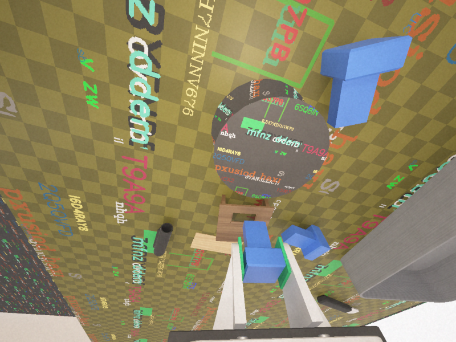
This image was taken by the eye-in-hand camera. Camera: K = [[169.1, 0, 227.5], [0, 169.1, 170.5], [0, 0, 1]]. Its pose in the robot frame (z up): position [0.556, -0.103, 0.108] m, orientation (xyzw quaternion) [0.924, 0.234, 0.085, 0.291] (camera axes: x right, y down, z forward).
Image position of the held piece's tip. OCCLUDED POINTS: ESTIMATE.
(253, 224)

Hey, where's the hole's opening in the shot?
(243, 218)

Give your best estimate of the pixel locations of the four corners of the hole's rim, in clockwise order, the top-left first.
(233, 213), (256, 214), (253, 223), (231, 222)

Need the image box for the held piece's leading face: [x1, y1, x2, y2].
[242, 220, 265, 228]

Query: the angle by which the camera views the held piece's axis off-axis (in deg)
53°

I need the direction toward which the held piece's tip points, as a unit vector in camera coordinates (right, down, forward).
[-0.02, -0.58, 0.82]

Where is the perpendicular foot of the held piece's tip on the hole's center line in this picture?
(244, 225)

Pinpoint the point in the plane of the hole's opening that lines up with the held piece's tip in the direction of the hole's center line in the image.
(252, 218)

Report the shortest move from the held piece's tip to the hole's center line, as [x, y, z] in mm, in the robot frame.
[-6.4, -3.9, 0.0]

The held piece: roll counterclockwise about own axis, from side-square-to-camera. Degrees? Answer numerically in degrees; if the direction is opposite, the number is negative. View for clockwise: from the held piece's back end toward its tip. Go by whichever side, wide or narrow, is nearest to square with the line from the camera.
-17

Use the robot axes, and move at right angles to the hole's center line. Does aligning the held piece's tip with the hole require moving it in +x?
No

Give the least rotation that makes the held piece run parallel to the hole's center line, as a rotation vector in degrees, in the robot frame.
[0, 0, 0]
